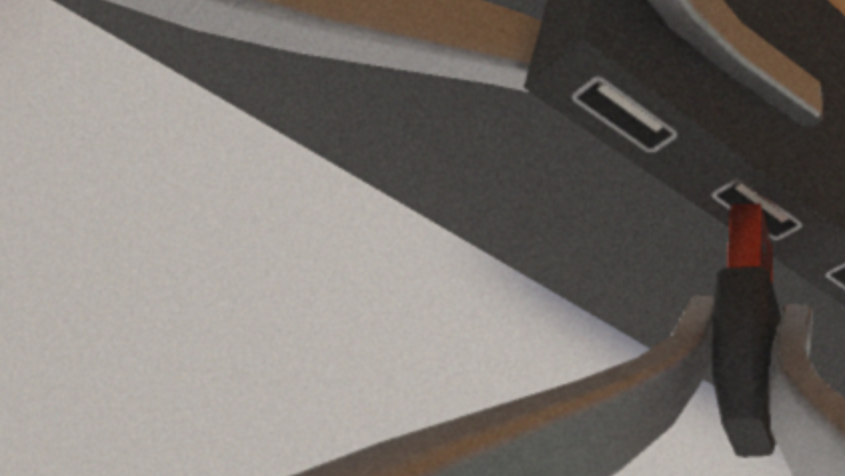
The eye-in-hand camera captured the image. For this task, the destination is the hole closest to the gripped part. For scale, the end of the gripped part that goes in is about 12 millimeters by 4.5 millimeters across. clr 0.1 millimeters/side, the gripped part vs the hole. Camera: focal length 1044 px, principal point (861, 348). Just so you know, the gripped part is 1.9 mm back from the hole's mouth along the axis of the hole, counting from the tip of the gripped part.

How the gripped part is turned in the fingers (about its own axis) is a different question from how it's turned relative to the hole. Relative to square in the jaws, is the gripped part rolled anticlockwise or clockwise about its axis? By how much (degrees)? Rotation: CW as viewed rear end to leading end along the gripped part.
Anticlockwise, 7.7 deg
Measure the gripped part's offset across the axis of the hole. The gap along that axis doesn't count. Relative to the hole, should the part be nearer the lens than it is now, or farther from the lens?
Nearer
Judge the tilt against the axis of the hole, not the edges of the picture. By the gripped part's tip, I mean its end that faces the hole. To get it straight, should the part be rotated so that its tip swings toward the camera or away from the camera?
Away from the camera
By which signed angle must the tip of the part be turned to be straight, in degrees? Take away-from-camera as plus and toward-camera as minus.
+3.3°
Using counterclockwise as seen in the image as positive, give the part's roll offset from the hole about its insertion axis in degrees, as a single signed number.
-36.2
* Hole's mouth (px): (757, 210)
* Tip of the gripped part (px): (752, 227)
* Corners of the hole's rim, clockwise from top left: (714, 195), (738, 180), (799, 224), (775, 237)
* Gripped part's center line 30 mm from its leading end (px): (748, 415)
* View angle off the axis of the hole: 50.1 deg
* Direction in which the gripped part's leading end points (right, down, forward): [-0.04, -0.87, 0.48]
